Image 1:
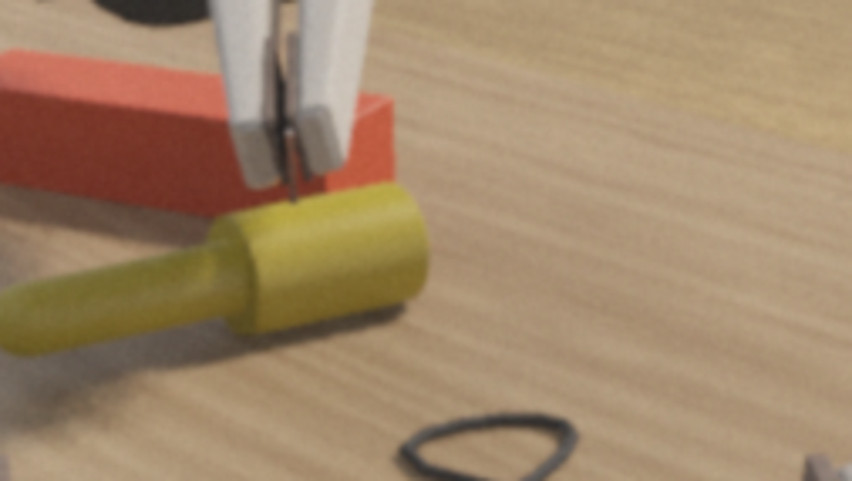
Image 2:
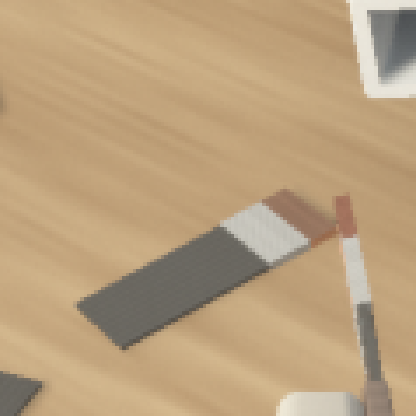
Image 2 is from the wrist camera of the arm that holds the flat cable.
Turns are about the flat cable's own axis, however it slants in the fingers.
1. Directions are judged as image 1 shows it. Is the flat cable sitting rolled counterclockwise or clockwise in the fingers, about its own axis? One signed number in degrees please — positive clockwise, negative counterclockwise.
+9

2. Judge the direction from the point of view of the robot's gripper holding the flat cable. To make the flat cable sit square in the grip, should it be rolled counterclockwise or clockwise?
clockwise

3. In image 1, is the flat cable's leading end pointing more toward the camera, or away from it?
toward
